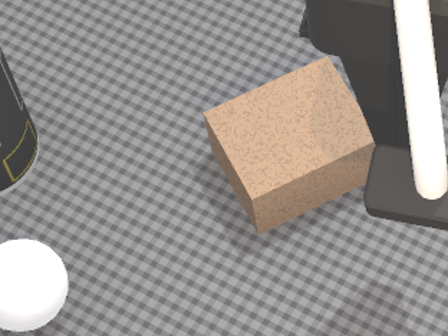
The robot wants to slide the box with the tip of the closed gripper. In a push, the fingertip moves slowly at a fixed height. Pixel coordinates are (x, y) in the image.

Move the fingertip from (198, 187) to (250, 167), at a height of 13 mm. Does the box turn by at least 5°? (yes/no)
no
